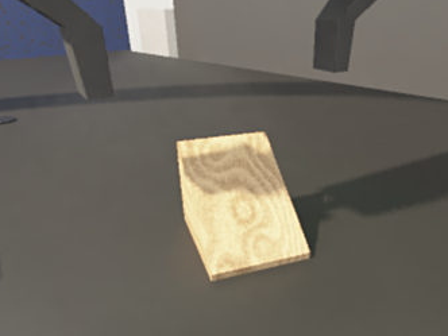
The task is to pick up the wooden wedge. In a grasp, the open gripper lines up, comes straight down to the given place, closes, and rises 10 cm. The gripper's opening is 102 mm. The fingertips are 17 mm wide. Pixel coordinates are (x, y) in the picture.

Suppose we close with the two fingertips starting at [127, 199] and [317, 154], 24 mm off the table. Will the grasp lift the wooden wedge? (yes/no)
yes
